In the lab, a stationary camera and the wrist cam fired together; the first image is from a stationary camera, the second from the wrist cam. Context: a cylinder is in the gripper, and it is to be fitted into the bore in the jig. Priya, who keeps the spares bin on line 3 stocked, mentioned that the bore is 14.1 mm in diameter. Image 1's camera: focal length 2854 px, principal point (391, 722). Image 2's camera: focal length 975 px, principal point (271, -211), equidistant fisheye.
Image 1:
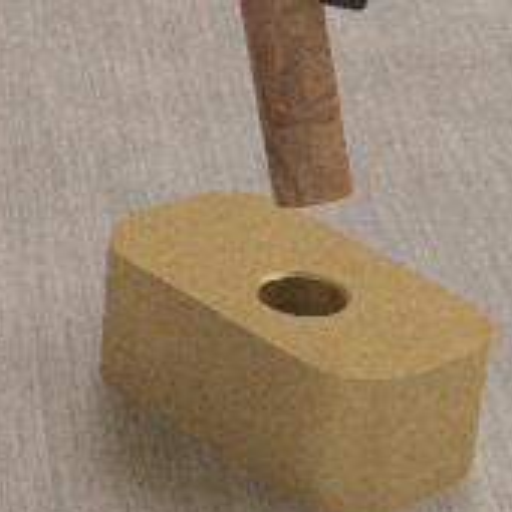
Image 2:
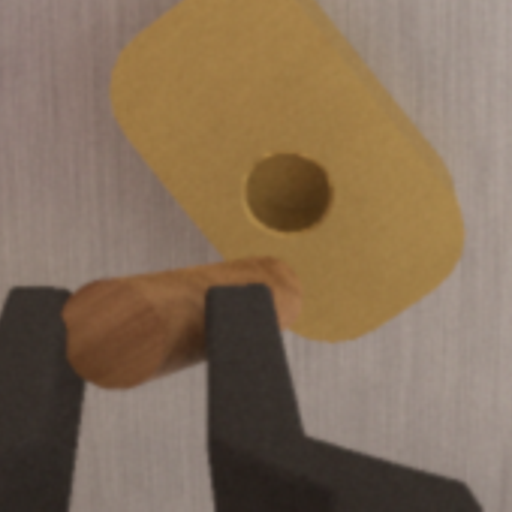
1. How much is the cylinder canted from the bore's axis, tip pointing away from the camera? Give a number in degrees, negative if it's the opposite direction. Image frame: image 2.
+11
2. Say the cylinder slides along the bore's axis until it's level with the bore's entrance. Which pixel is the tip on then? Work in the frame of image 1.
(300, 322)
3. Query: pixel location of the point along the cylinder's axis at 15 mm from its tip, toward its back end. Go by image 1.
(297, 98)
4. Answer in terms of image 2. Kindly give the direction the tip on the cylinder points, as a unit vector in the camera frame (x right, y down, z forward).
[0.33, 0.38, 0.86]
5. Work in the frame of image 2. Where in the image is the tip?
(263, 295)
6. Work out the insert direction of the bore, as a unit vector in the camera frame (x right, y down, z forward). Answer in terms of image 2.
[0.11, 0.13, 0.99]
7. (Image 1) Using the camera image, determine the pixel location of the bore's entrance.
(302, 293)
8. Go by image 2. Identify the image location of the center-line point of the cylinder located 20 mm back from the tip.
(209, 310)
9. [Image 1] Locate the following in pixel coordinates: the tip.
(314, 197)
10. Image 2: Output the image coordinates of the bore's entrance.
(287, 194)
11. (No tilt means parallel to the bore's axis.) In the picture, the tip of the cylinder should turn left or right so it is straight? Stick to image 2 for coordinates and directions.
left
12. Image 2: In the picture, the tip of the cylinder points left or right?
right
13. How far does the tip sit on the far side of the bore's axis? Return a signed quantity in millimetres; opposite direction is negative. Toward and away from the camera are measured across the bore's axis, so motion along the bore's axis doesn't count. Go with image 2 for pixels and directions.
+10
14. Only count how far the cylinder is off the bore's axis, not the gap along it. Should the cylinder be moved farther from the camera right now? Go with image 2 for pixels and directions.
No
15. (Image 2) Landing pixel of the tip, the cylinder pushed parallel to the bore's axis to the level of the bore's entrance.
(277, 248)
